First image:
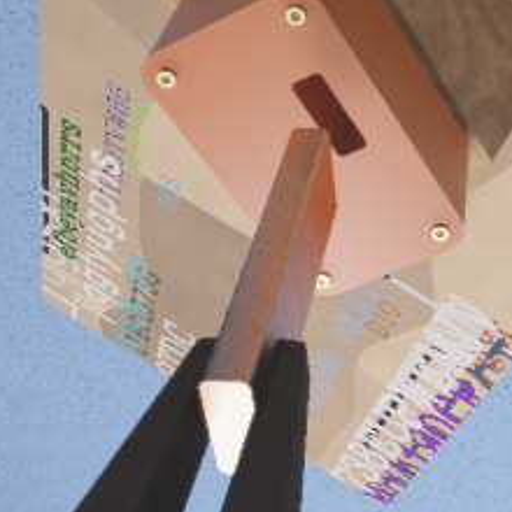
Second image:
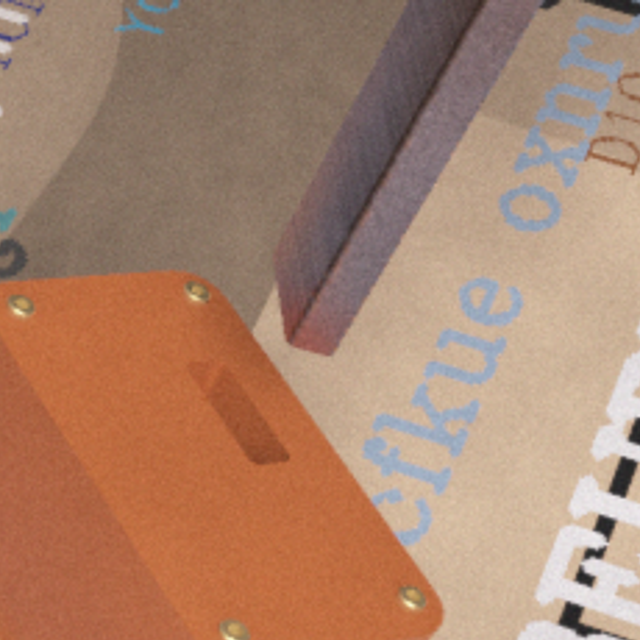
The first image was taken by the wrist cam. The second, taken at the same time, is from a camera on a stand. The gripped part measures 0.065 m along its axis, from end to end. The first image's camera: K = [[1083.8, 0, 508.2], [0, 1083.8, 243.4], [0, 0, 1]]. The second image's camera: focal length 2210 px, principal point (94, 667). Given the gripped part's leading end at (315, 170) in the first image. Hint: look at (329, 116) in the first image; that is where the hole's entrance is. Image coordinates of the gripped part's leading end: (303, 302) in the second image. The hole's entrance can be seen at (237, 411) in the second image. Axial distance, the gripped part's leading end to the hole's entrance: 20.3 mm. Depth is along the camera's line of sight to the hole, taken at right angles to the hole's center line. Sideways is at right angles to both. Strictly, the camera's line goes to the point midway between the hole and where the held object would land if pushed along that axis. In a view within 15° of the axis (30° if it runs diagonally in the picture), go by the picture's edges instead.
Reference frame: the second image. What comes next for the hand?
Turn the gripped part 27° anticlockwise, as seen from its tail end. Then guide it straight in.
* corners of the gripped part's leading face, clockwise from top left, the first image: (291, 127), (328, 128), (337, 212), (302, 211)
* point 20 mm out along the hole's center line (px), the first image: (315, 169)
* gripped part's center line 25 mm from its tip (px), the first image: (289, 253)
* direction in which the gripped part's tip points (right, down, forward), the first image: [0.04, -0.62, 0.78]
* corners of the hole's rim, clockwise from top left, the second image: (182, 363), (222, 359), (293, 460), (253, 466)
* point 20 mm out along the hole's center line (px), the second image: (301, 304)
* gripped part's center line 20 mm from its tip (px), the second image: (369, 184)
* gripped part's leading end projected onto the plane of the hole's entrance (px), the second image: (237, 411)
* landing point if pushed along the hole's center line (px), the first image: (329, 116)

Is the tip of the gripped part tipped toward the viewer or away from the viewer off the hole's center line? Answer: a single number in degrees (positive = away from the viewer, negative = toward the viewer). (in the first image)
-2

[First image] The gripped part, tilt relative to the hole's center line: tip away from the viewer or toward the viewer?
toward

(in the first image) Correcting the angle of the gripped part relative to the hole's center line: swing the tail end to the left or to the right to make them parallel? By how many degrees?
1° right

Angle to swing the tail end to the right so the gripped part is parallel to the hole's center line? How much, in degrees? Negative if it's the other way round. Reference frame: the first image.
1
